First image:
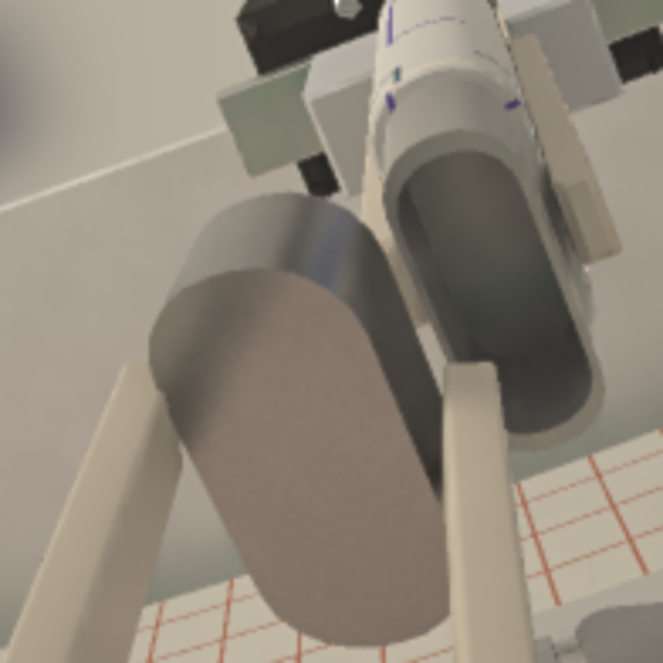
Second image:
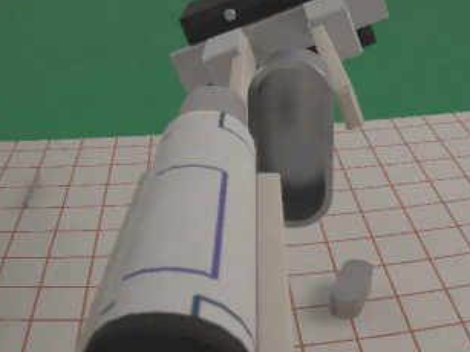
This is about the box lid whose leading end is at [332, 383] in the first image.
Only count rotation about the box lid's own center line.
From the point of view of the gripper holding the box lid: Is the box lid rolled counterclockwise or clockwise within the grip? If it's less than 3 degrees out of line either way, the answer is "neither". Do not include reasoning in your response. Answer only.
Counterclockwise
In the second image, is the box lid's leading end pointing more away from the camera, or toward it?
Toward
